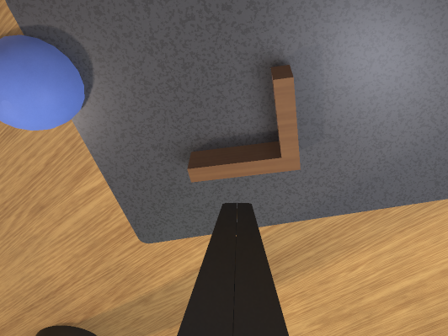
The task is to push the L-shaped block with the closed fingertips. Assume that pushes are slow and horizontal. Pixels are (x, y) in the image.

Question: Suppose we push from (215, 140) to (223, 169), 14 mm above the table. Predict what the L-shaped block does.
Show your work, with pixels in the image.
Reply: In the image, it goes mostly down.
The center of mass is at (260, 141).
The push's line passes left of the center of mass.
Pushing down, left of the center of mass, turns it counterclockwise.
Answer: It slides, and turns counterclockwise by about 15° (seen from above).
